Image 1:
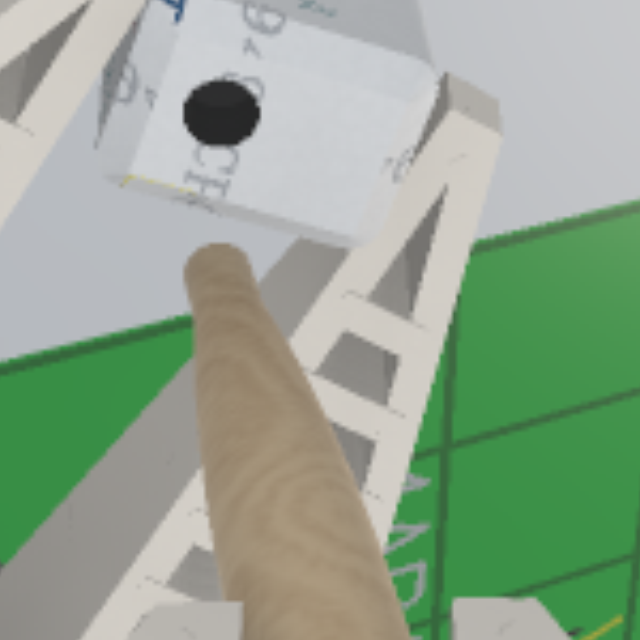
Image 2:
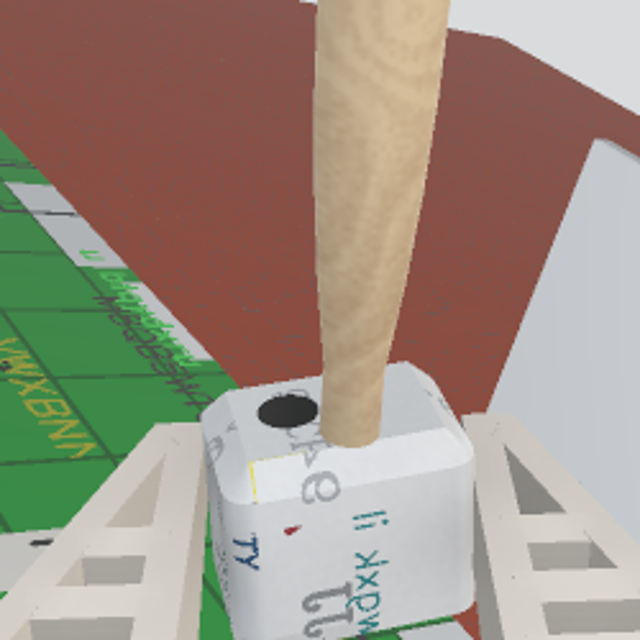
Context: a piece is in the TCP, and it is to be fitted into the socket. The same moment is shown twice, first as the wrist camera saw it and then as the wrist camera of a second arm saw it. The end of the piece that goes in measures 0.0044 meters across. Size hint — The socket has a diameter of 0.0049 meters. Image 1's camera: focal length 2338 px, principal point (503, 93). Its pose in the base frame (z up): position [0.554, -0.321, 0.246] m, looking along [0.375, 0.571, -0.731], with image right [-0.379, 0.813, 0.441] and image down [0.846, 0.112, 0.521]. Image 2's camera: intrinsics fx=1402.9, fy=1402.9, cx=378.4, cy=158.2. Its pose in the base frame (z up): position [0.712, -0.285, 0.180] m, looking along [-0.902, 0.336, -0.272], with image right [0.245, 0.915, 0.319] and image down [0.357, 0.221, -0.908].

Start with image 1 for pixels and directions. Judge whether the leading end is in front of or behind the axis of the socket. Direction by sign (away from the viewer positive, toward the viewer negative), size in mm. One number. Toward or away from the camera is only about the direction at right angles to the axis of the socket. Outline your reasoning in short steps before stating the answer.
Image 1: leading end at (216, 270), socket at (221, 113)
Image 2: leading end at (349, 433), socket at (288, 411)
Let g be the gap along the axis, d the offset away from image 1's camera, and s the offset to the right in image 1
s ≈ -0.5 mm
In image 1 it looks 10.1 mm out along the axis: 0.45 g + 0.89 d = 10.1
In image 2 it looks -1.9 mm out along the axis: 0.85 g - 0.46 d + 0.26 s = -1.9
Solving: g = 3.2 mm, d = 9.7 mm
So: 9.7
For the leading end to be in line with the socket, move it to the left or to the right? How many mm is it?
0.5 mm right
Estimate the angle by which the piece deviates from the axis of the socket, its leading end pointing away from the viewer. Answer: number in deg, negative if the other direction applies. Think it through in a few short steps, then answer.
If it were straight, the piece would be seen about 31° from end-on
It's seen about 32° from end-on
Its rear end leans 32 - 31 = 1° away from the viewer, so its leading end points toward the viewer
So: -1
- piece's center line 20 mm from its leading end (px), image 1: (267, 448)
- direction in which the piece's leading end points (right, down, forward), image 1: [-0.25, -0.44, 0.86]
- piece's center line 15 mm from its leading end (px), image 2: (364, 239)
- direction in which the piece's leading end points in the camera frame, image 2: [-0.08, 0.95, 0.30]
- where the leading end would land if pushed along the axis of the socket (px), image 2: (350, 470)
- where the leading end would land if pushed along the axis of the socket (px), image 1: (216, 245)
